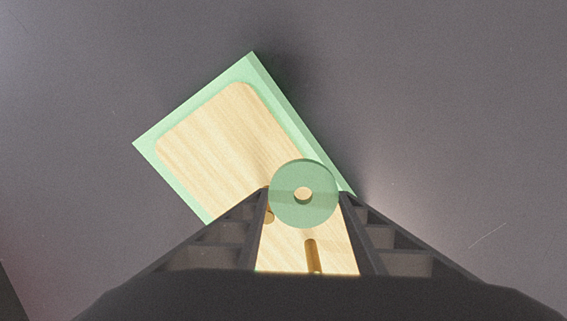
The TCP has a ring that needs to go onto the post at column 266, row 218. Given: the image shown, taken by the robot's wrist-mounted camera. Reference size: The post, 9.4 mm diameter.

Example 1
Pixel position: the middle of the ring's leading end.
[302, 191]
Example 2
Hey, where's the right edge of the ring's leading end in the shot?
[336, 189]
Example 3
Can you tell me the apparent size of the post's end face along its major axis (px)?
14 px
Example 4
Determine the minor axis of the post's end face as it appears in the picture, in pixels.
12 px
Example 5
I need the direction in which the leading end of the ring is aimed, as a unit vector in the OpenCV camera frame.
[0.04, -0.23, 0.97]
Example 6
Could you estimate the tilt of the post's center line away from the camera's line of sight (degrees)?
29 degrees
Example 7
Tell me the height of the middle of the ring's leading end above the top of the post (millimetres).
9.5 mm
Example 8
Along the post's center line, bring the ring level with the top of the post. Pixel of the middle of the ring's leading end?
[301, 184]
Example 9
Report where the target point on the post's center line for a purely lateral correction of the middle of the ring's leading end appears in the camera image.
[266, 226]
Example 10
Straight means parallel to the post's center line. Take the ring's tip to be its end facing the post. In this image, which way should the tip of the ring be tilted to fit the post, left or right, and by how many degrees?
Left, 3 degrees
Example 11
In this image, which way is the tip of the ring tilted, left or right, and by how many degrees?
Right, 3 degrees
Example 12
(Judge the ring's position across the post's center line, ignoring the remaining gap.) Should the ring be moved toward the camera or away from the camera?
away from the camera
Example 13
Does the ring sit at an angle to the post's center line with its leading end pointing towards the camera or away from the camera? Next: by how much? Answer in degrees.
away, 6 degrees
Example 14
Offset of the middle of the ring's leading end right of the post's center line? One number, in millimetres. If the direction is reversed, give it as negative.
+21.4
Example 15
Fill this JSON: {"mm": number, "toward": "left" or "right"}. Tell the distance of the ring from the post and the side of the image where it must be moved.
{"mm": 21.4, "toward": "left"}
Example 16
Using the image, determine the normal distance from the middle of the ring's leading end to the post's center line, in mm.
29.3 mm
